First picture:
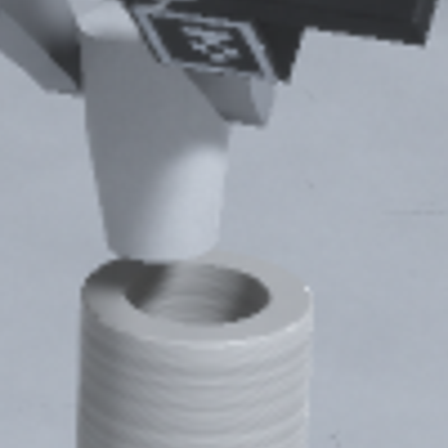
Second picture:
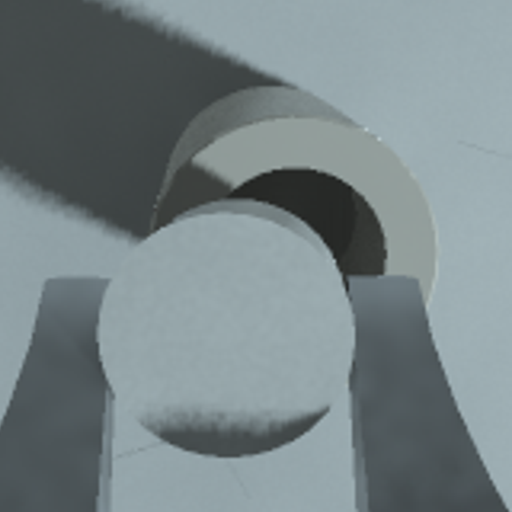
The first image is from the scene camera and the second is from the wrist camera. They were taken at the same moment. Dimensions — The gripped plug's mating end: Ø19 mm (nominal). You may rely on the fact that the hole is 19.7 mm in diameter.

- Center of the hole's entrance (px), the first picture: [196, 293]
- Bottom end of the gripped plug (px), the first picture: [161, 242]
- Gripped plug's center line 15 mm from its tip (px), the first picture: [158, 135]
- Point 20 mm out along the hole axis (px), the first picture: [202, 153]
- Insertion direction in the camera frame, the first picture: [-0.02, 0.96, 0.29]
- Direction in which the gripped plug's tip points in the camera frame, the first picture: [0.04, 0.97, 0.23]
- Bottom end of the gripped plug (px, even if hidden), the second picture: [246, 275]
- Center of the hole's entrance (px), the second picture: [294, 258]
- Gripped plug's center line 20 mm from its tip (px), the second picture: [234, 312]
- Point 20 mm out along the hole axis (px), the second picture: [307, 296]
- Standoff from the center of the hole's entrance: 6.6 mm
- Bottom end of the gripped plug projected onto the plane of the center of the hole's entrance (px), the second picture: [245, 263]
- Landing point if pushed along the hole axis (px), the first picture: [159, 287]
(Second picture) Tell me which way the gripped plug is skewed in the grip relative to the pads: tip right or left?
Right
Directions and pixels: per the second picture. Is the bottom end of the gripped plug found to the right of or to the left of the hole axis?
Left
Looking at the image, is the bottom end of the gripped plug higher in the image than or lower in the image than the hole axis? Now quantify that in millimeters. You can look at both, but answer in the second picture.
0.5 mm lower
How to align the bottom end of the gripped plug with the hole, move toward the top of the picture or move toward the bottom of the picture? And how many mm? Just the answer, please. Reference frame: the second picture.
0.5 mm up
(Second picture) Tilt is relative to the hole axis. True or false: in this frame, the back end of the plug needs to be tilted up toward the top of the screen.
False
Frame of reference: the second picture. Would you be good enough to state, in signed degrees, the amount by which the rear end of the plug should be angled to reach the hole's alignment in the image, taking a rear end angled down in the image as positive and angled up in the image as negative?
+1.6°
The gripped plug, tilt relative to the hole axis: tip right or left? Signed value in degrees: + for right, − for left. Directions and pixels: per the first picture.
3.6
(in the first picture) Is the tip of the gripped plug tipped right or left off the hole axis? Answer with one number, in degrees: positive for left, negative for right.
-3.6
